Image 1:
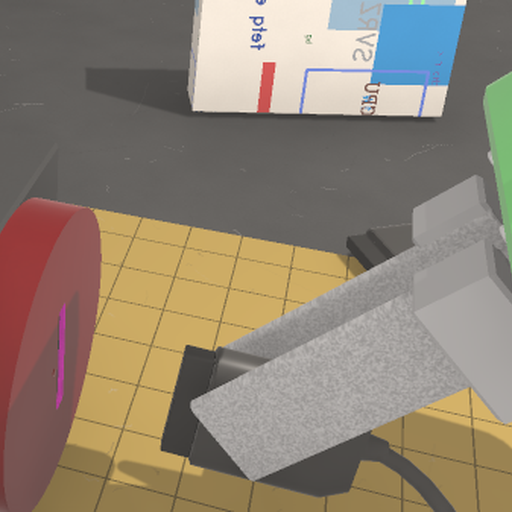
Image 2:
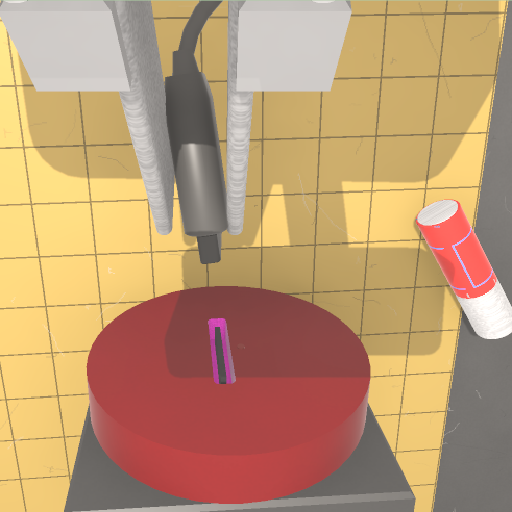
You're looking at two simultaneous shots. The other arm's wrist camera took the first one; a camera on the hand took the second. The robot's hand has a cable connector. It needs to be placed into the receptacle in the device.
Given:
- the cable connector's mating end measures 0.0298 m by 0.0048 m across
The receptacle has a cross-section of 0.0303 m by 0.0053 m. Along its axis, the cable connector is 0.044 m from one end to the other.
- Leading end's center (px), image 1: [172, 398]
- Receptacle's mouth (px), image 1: [60, 357]
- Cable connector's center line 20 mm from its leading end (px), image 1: [256, 419]
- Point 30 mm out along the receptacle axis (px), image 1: [183, 387]
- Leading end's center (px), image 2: [212, 245]
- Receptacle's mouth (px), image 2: [220, 348]
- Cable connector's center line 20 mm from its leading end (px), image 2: [200, 171]
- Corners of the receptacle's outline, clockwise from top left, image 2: [207, 319], [225, 318], [236, 383], [214, 384]
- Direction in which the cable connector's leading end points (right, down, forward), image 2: [0.14, 0.97, 0.21]
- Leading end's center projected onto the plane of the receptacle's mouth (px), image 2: [212, 336]
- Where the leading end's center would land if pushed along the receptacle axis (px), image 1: [62, 370]
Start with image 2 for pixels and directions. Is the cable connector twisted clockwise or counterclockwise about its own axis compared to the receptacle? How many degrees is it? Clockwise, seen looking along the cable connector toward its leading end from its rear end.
4° clockwise
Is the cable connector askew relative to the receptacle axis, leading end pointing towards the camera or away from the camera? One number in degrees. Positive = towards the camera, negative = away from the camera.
+7
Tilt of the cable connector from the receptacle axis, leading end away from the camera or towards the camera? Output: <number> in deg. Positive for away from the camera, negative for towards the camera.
-7
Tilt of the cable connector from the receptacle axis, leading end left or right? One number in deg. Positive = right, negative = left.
+9
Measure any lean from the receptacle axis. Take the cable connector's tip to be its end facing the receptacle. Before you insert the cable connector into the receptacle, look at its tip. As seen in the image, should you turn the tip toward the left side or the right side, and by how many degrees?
The left side, 9 degrees
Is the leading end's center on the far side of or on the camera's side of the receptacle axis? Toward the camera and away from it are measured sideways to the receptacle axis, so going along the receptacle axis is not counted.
Far side
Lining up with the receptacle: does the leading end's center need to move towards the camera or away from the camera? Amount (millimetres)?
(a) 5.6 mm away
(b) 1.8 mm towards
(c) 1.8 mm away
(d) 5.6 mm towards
d
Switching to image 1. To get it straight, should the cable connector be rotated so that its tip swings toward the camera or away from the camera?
Away from the camera
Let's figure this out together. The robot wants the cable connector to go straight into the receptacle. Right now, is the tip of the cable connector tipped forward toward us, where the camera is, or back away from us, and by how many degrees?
Forward toward us, 11 degrees.
